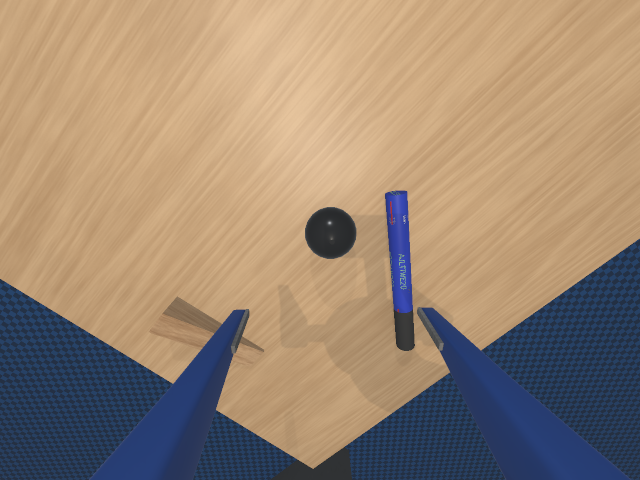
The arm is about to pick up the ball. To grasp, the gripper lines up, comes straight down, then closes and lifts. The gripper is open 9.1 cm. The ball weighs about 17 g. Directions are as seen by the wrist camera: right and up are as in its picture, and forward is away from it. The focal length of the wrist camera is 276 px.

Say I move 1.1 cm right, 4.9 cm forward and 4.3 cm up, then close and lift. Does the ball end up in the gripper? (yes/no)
yes
